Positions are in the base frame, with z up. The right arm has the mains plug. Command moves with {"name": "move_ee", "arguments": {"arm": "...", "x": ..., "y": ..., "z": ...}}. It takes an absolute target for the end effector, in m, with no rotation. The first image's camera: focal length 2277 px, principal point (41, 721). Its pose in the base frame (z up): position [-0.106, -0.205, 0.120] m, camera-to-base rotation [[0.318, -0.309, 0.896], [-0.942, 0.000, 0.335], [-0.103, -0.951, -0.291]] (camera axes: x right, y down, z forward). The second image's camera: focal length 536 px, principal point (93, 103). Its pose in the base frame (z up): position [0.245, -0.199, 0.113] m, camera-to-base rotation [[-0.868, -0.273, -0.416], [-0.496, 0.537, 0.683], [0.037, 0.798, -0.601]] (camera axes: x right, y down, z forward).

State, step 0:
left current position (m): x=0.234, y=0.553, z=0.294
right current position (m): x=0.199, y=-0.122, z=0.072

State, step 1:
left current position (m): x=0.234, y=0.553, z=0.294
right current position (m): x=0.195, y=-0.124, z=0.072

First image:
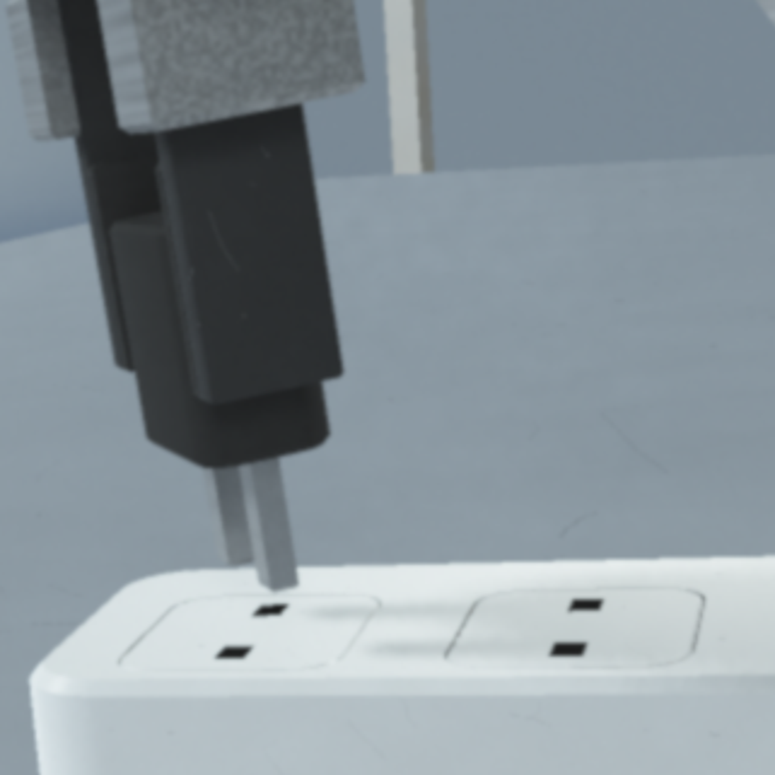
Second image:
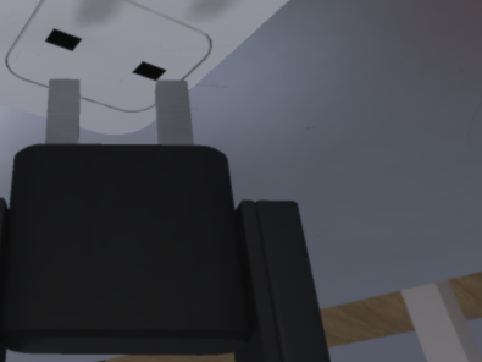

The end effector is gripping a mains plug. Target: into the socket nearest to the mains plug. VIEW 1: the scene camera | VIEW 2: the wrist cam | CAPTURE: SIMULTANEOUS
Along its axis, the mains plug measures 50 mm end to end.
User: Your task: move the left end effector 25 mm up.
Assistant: {"name": "move_ee", "arguments": {"arm": "left", "x": 0.234, "y": 0.553, "z": 0.319}}
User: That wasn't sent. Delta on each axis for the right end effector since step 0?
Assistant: x=-0.004, y=-0.002, z=0.000
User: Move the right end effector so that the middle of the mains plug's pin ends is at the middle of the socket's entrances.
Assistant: {"name": "move_ee", "arguments": {"arm": "right", "x": 0.196, "y": -0.122, "z": 0.063}}
